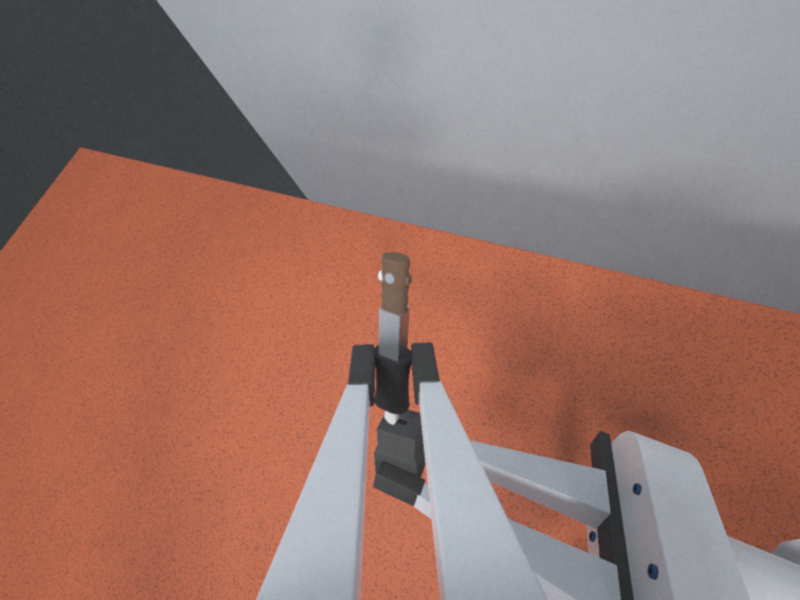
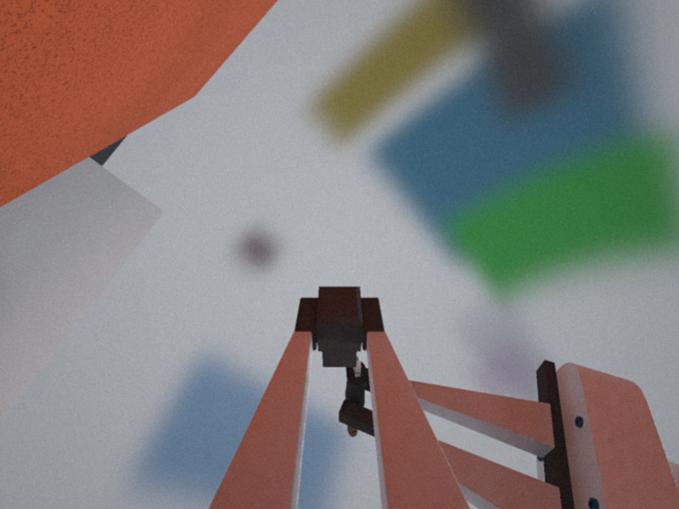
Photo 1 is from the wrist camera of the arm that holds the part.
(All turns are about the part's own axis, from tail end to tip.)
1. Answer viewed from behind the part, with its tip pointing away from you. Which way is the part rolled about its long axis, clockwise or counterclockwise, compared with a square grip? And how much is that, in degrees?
clockwise, 31.5°

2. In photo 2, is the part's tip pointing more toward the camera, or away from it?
toward
